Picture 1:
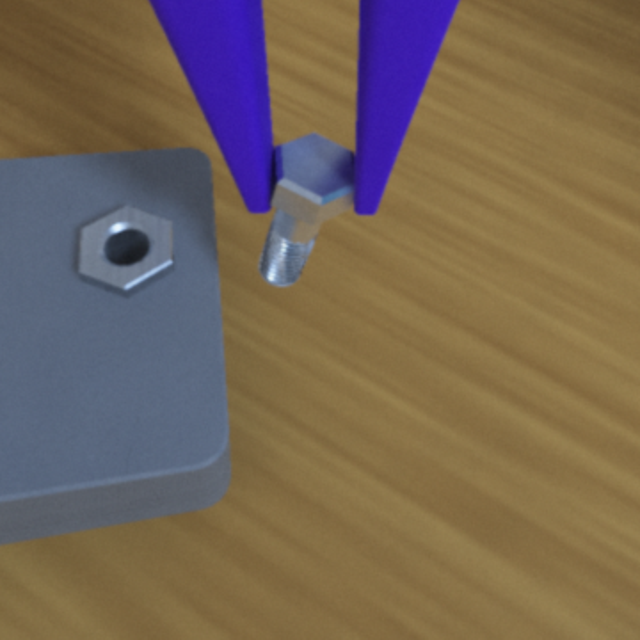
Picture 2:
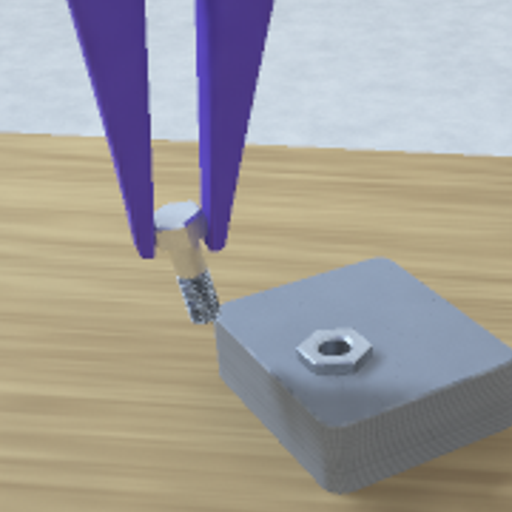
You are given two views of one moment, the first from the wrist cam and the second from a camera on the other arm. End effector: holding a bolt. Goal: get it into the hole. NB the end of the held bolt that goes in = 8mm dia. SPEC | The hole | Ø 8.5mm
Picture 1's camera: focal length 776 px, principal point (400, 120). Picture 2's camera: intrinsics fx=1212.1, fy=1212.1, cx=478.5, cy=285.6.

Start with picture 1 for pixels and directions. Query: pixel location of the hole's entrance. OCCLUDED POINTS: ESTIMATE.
(126, 244)
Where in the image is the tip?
(279, 268)
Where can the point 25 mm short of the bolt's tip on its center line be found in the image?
(311, 182)
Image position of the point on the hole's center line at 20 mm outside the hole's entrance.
(113, 178)
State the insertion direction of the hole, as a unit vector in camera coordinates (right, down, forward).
[-0.14, 0.68, 0.72]
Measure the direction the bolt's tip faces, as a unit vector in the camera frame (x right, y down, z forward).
[-0.30, 0.66, 0.69]
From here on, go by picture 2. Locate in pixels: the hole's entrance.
(334, 345)
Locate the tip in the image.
(206, 316)
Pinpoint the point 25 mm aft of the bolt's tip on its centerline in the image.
(179, 230)
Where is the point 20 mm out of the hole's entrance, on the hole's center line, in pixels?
(330, 276)
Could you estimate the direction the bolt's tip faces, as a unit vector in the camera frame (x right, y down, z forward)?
[0.14, 0.83, 0.54]
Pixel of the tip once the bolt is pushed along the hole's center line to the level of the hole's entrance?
(210, 350)
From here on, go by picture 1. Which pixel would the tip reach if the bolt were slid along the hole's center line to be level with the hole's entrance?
(278, 297)
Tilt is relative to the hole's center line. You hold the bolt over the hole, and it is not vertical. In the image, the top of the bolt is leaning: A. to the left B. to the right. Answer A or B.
B
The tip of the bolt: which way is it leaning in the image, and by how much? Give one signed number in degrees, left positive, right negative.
9°
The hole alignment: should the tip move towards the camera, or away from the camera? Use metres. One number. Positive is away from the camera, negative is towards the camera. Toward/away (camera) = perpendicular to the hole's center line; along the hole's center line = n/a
+0.0160
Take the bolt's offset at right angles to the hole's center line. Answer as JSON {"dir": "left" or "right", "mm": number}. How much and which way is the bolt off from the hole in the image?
{"dir": "right", "mm": 26.8}
